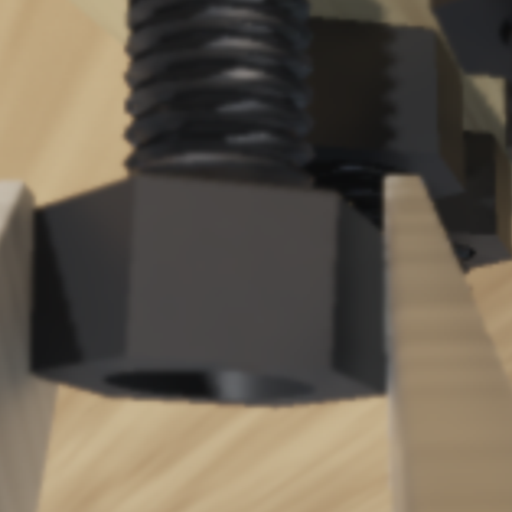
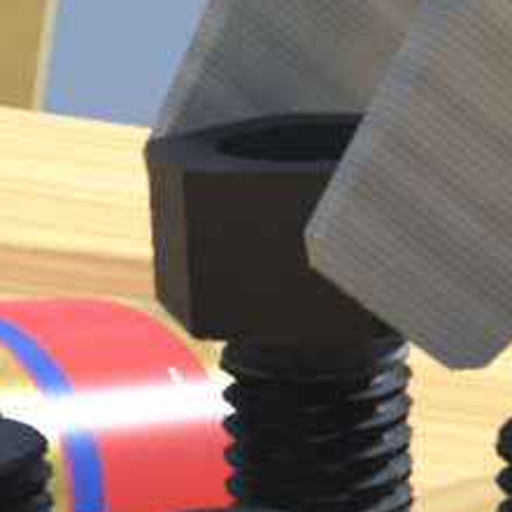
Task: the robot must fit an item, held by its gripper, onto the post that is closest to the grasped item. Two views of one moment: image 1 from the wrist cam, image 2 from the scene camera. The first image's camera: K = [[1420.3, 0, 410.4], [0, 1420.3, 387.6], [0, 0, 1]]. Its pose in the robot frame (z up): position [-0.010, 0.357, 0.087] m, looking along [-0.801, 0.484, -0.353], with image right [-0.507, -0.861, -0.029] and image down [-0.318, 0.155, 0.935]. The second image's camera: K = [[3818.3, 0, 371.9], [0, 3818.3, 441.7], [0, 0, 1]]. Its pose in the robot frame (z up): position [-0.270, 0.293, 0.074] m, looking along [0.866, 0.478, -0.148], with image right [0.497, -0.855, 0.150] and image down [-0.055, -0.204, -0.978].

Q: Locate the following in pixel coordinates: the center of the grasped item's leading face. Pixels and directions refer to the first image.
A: (218, 221)
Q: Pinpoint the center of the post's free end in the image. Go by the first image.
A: (219, 191)
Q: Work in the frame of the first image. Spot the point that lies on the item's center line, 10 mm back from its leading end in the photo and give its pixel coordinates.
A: (210, 382)
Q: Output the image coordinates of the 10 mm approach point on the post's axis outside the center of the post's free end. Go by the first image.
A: (220, 349)
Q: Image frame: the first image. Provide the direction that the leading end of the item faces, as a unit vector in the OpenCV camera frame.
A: [0.03, -0.99, 0.14]
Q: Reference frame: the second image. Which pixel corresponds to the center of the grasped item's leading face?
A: (328, 307)
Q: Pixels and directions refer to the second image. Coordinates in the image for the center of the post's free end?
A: (315, 343)
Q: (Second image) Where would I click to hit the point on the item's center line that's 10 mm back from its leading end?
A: (320, 144)
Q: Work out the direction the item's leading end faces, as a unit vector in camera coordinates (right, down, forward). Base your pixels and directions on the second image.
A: [0.04, 0.97, 0.26]
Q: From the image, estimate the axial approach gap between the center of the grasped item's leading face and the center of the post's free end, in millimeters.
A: 2.2 mm
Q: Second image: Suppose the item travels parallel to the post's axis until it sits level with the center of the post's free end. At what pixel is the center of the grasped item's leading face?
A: (329, 341)
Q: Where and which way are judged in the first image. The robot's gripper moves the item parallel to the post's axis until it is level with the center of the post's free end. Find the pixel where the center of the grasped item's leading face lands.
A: (218, 187)
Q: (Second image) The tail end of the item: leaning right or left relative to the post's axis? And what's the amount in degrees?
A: left, 1 degree
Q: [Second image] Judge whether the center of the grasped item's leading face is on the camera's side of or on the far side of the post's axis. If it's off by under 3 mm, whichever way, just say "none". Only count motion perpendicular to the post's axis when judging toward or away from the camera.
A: none
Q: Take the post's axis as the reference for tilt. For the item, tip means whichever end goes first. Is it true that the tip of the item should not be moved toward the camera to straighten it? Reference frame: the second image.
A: Yes
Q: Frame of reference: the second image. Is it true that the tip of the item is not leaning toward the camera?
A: No
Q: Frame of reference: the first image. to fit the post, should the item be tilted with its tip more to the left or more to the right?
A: left
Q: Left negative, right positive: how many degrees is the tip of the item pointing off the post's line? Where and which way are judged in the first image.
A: 3°
